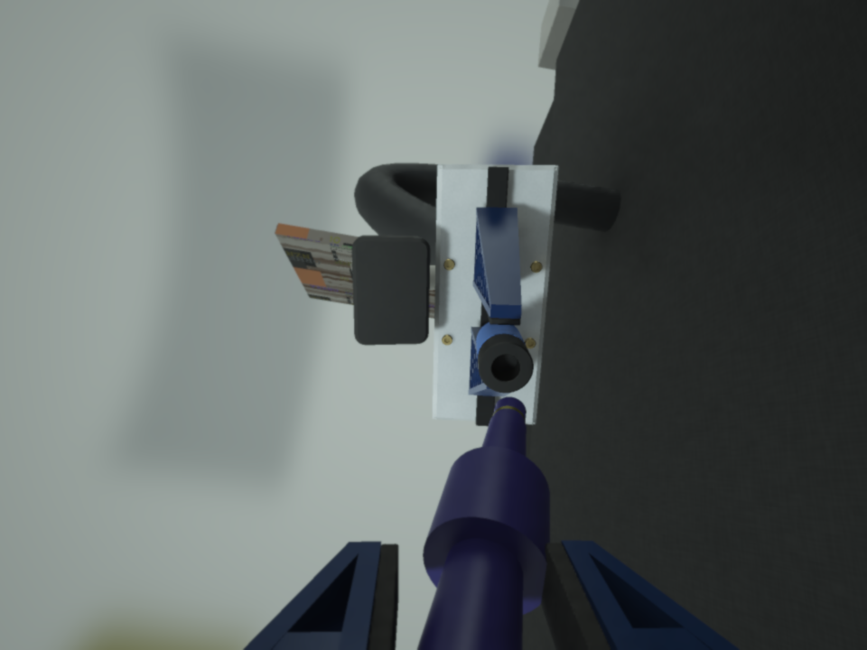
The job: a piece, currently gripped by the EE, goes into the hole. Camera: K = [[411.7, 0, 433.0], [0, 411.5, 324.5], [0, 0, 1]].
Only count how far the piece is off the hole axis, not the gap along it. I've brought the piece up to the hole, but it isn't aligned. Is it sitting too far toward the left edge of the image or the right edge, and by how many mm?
The left edge, 1.4 mm
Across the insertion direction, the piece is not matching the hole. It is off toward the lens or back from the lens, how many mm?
Back from the lens, 3.4 mm.
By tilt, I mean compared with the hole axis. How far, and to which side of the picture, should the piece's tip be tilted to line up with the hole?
11° to the left
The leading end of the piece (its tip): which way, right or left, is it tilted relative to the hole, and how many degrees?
Right, 11°
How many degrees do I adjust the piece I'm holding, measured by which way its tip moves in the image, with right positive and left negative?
-11°
